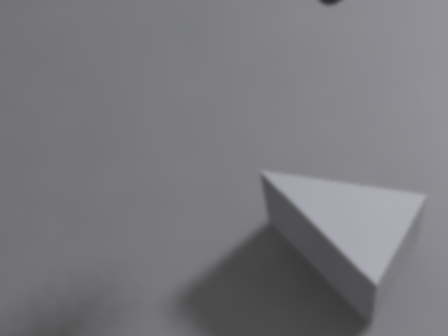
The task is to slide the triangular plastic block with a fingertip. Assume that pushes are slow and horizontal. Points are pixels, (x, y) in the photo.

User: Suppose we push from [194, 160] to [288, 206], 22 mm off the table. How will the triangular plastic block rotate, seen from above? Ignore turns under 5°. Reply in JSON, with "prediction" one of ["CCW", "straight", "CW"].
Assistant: {"prediction": "straight"}

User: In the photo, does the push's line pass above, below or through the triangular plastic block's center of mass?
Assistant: Through it

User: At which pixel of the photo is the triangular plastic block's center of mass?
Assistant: [352, 240]

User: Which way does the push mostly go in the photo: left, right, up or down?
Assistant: right
